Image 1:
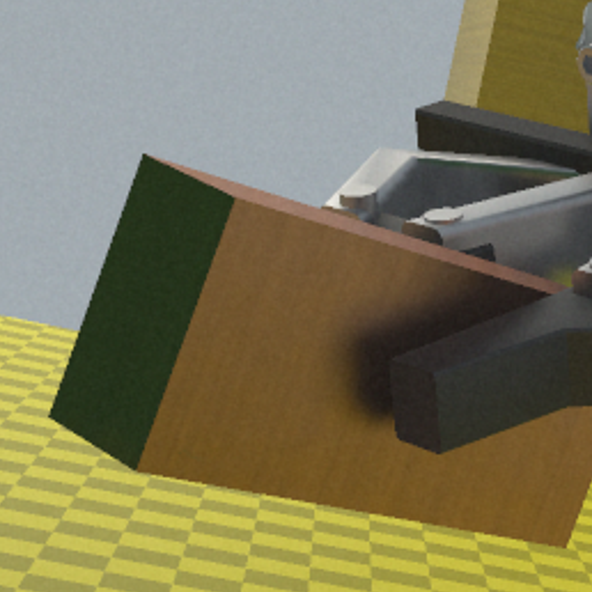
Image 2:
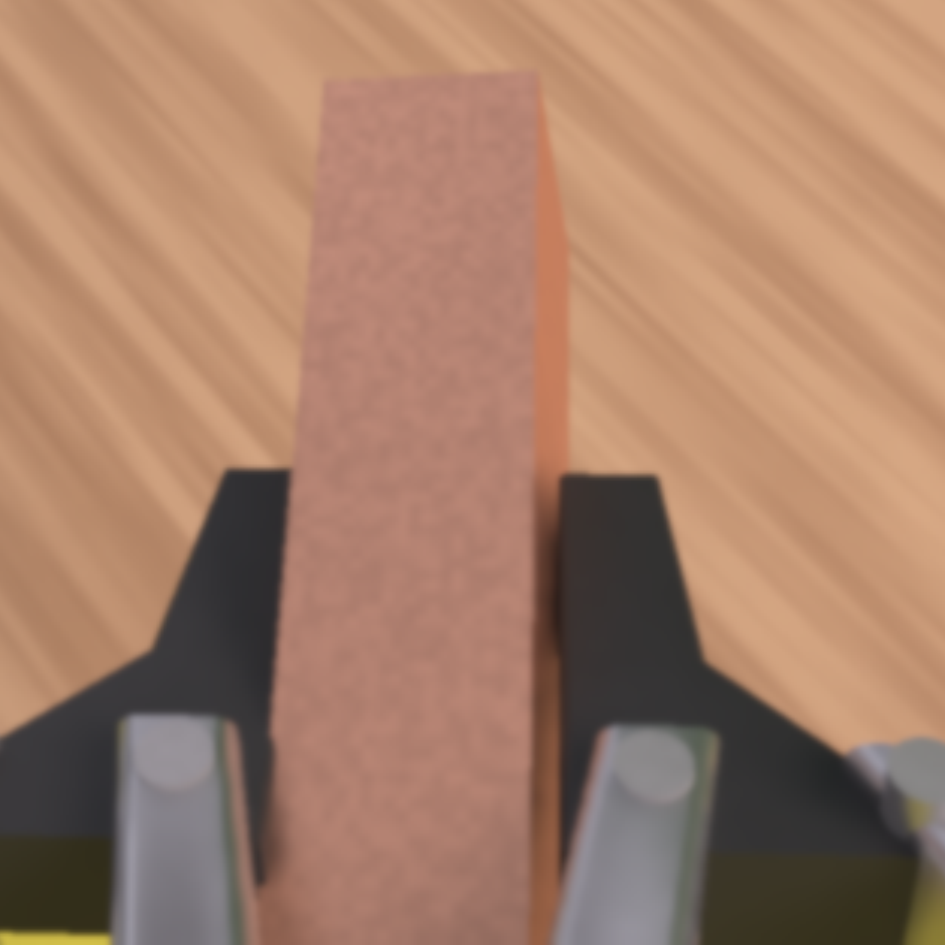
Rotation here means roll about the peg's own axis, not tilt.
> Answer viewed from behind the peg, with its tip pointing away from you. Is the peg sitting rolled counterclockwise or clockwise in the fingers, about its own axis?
Counterclockwise
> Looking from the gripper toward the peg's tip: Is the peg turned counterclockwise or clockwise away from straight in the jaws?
Counterclockwise
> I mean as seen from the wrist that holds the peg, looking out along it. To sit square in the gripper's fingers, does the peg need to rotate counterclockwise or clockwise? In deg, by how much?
Clockwise, 5.8°
